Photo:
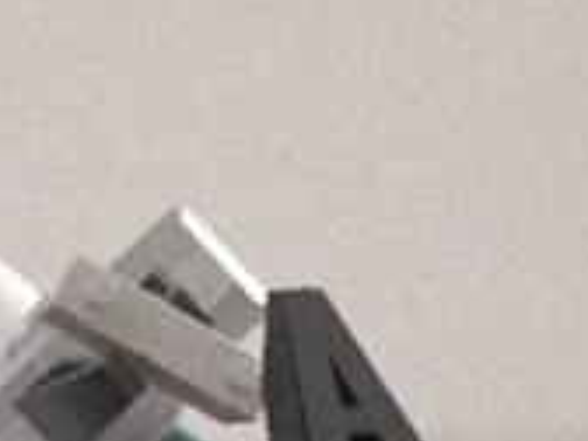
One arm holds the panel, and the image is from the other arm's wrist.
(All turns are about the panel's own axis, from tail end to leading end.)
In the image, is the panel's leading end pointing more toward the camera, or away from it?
toward
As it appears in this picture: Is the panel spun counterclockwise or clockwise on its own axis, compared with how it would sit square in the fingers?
counterclockwise
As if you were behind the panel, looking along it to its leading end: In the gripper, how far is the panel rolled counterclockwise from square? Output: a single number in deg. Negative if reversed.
-17
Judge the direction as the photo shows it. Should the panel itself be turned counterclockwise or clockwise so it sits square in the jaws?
clockwise
